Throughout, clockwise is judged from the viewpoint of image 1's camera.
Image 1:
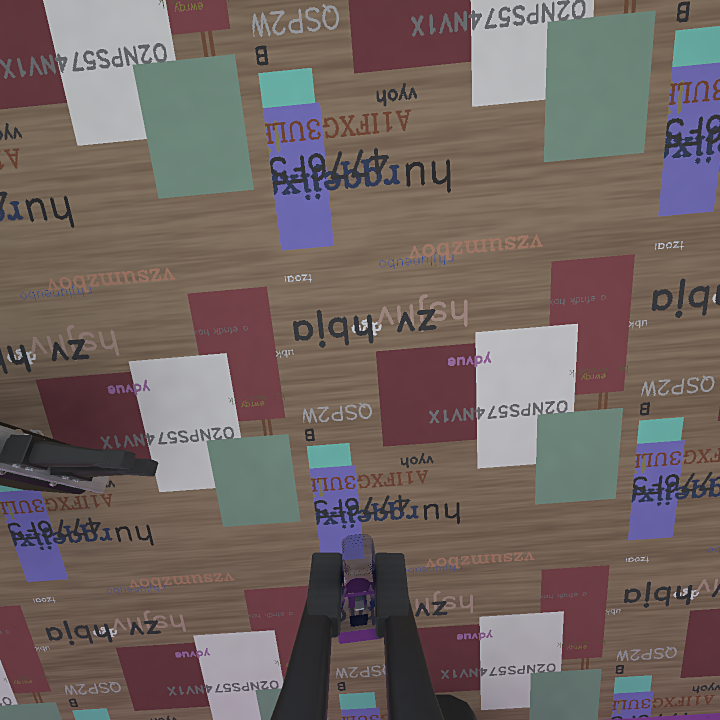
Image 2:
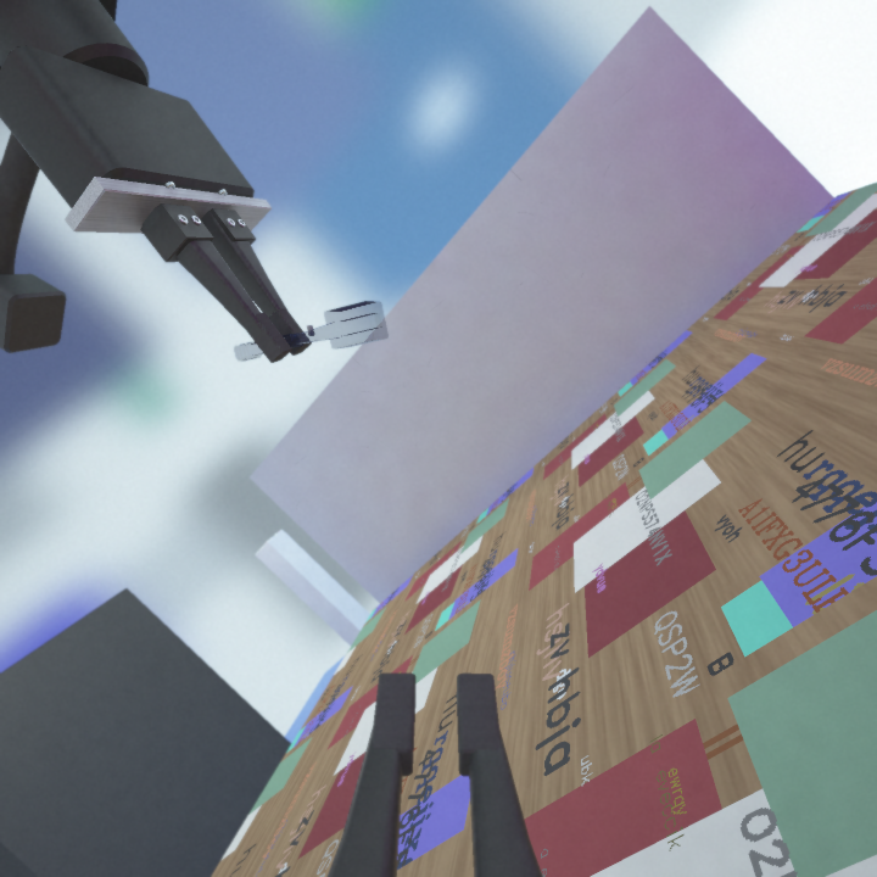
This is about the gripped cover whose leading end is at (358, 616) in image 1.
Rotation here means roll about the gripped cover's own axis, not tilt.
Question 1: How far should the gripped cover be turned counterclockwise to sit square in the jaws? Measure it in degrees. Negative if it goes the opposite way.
-6.8
